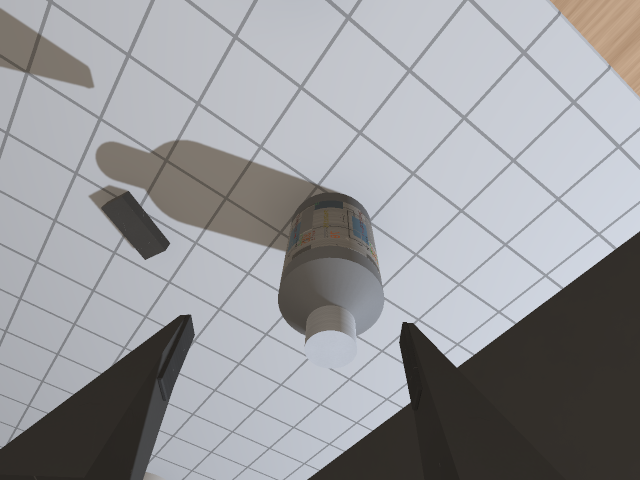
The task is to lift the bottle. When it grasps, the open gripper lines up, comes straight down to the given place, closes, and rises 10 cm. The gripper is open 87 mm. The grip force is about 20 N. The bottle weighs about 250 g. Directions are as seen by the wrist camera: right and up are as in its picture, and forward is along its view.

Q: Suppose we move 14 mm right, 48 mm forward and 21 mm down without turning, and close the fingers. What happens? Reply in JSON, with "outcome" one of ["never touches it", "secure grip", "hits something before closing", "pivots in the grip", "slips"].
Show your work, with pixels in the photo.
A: Open fingertips: (247, 344) and (408, 349)
Their height above the table: 128 mm
Way in: clear.
The fingers overlap it by 4 mm from their tips.
Width at the pads: 27 mm
Once gripped, the pads press on it head-on.
Weight: about 250 g
Center of mass: (330, 266), 1 mm horizontally from the middle of where it's gripped
The pads can hold that.
Answer: {"outcome": "secure grip"}

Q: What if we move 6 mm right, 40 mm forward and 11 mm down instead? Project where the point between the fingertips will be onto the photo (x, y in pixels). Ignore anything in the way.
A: (313, 331)

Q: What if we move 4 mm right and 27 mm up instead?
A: (307, 264)

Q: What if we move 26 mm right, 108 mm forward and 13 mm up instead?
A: (343, 275)

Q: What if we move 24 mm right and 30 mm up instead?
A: (354, 257)
